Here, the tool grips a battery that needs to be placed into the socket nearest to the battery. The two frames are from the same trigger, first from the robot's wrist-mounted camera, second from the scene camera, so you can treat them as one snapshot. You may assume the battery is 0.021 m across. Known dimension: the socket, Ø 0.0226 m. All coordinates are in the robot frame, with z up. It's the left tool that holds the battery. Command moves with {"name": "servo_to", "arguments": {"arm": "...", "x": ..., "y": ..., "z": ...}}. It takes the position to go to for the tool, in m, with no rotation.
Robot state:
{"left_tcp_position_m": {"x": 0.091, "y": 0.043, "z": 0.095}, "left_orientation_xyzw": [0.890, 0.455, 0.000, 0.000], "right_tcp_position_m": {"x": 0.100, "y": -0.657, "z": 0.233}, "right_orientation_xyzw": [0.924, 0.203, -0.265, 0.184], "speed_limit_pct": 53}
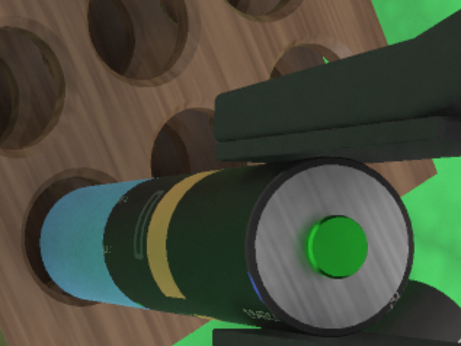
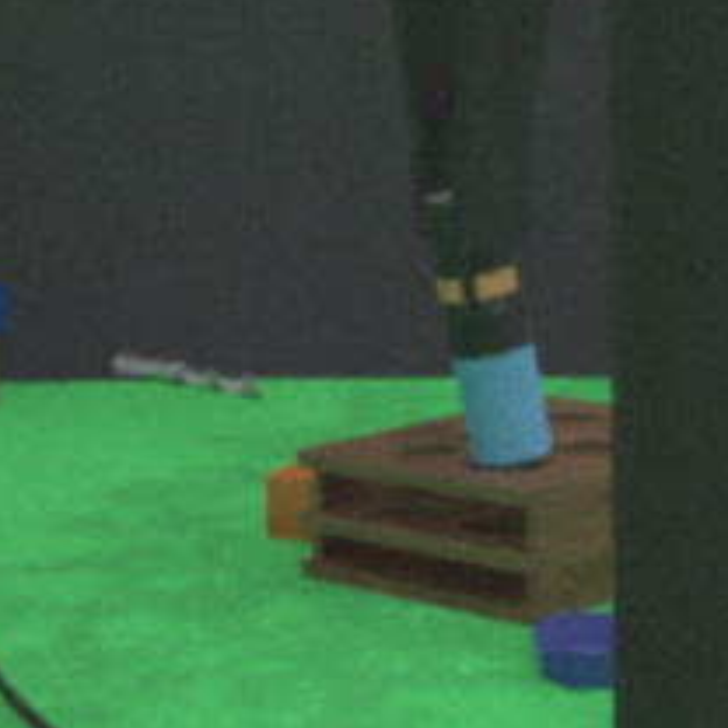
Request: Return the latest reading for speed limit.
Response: 53%
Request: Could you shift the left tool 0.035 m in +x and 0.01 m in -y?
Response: {"name": "servo_to", "arguments": {"arm": "left", "x": 0.126, "y": 0.033, "z": 0.095}}
